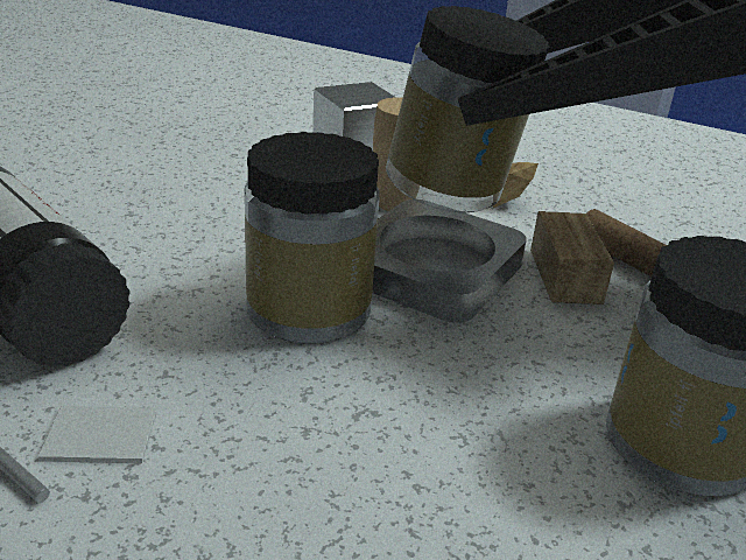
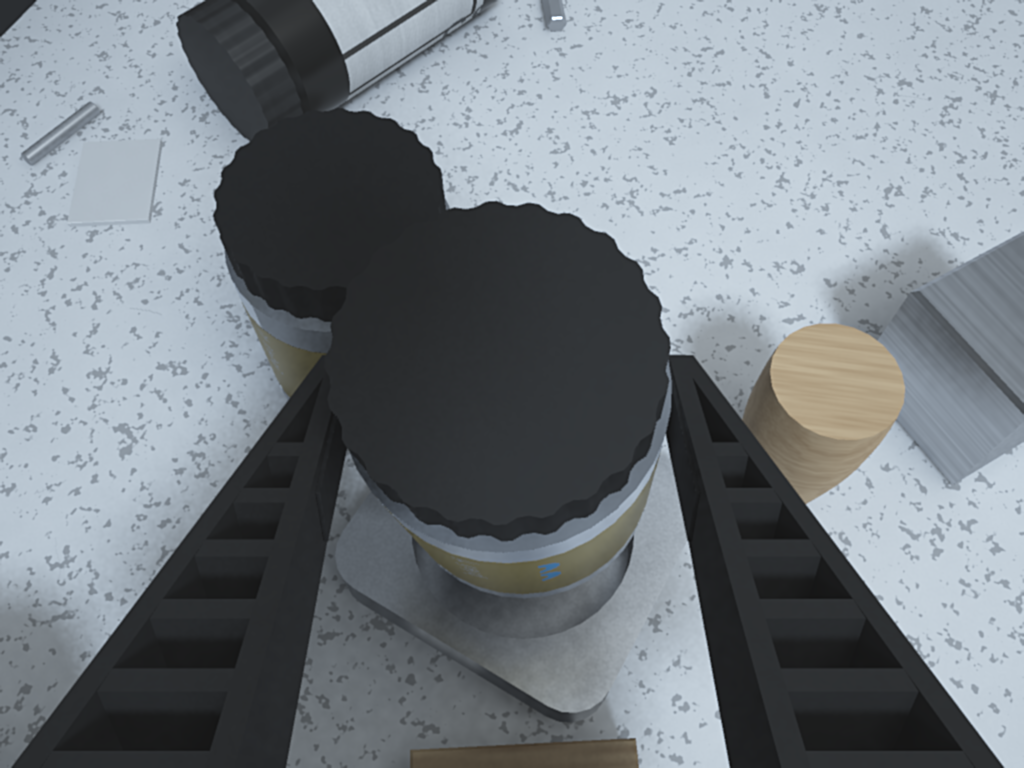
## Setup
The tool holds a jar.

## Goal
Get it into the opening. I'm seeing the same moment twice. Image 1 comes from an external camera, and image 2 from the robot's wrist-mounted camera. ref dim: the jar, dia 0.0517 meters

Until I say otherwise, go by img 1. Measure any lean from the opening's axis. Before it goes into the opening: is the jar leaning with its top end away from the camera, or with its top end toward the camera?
toward

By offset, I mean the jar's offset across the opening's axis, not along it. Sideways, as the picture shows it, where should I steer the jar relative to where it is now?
Further right

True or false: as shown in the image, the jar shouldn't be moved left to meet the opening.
True

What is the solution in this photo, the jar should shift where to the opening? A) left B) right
B

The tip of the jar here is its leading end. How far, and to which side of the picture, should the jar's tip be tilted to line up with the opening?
9° to the right

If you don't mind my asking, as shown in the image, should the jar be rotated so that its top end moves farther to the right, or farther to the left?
Its top end should move 9° farther to the left.

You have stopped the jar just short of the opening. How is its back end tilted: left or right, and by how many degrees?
Right, 9°
